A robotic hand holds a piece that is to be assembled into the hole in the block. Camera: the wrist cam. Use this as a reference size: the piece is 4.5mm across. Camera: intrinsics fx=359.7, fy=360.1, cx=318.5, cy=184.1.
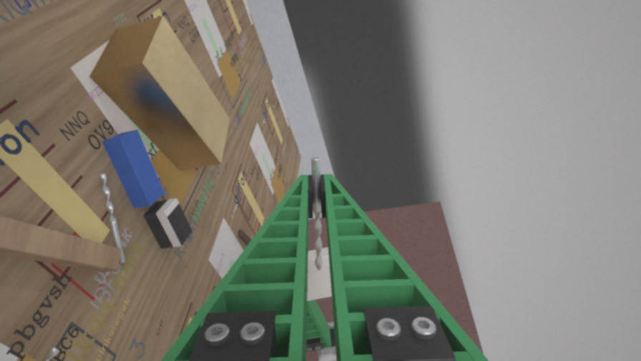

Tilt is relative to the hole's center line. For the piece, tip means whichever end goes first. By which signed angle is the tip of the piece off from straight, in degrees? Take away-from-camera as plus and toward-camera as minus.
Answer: +12.2°
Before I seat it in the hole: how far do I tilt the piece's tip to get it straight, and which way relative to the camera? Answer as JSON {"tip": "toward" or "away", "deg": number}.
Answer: {"tip": "toward", "deg": 12.2}
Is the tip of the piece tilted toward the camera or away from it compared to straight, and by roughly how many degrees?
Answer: Away from the camera, 12.2°
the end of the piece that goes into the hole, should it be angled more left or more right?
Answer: right
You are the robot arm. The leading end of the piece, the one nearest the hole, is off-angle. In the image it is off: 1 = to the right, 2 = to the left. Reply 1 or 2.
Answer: 2
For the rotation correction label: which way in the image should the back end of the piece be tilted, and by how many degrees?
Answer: Left, 10.3°
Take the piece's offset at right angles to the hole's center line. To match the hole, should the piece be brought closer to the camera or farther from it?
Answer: Farther
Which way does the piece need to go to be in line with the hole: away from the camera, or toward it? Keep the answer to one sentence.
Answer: It needs to go away from the camera.
